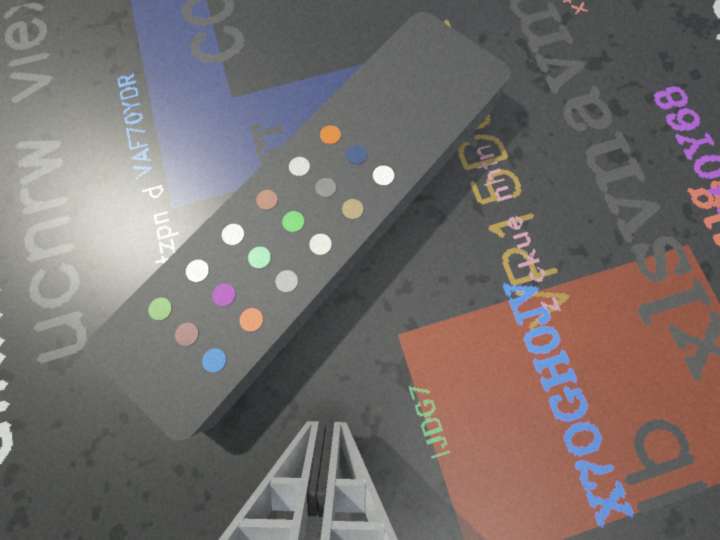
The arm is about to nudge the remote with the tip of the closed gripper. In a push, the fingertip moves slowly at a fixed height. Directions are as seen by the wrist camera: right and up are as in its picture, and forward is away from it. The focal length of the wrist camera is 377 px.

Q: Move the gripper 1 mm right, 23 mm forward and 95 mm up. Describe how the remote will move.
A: It slides along with almost no turn.

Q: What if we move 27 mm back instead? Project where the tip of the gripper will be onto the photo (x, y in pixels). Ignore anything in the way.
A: [316, 484]

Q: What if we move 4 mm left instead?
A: [315, 432]

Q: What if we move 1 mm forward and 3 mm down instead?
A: [326, 440]
